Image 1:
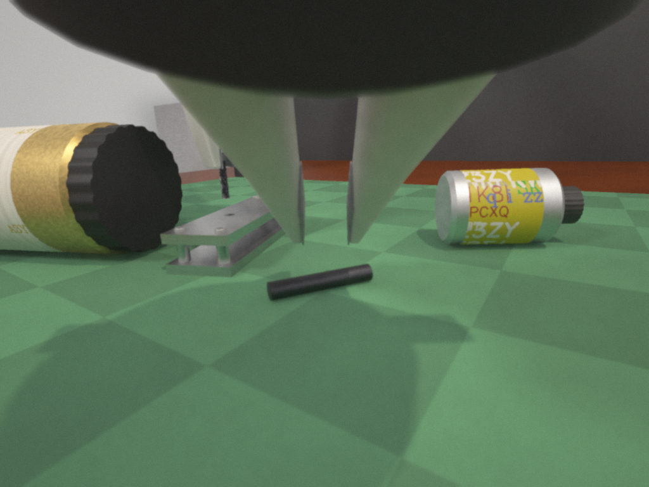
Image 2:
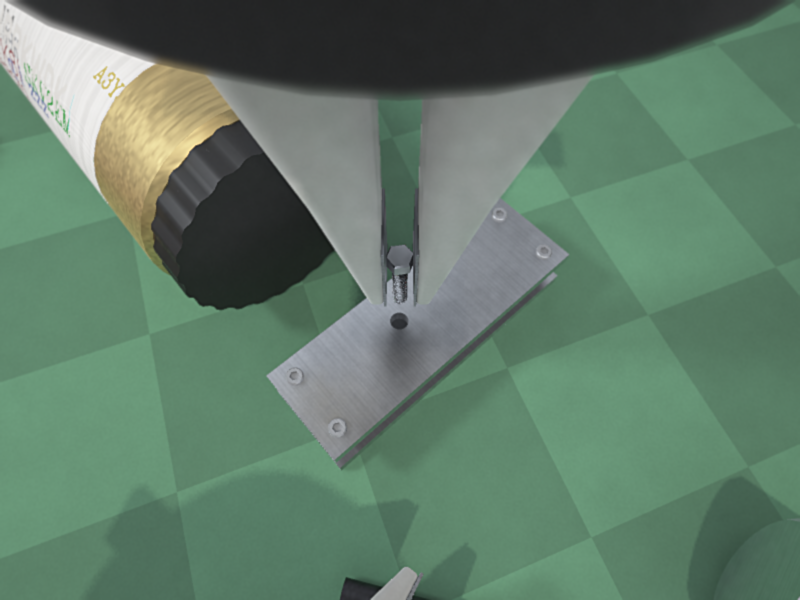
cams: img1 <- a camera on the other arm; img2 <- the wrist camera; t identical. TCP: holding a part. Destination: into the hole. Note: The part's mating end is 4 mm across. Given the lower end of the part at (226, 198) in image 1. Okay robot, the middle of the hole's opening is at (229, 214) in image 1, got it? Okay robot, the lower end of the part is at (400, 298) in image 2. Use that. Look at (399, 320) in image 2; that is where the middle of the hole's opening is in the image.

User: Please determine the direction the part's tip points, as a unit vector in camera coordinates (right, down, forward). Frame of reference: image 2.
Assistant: [0.00, 0.45, 0.89]

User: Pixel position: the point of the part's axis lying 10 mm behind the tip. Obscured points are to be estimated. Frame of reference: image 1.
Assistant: (223, 178)

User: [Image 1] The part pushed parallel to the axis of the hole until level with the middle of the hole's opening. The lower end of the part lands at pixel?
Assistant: (227, 213)

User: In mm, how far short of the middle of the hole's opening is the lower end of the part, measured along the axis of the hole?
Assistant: 8 mm

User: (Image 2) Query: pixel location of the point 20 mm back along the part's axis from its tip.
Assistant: (400, 259)

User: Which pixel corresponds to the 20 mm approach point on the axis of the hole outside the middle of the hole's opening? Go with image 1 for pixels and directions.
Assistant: (225, 173)

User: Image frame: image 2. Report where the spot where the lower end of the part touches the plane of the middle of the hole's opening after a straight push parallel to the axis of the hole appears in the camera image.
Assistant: (400, 310)

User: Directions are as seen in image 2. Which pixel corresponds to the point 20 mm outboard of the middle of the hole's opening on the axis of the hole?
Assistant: (399, 287)

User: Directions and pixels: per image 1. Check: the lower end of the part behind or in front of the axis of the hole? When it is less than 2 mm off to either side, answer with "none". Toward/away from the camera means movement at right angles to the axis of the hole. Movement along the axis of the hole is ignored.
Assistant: Behind
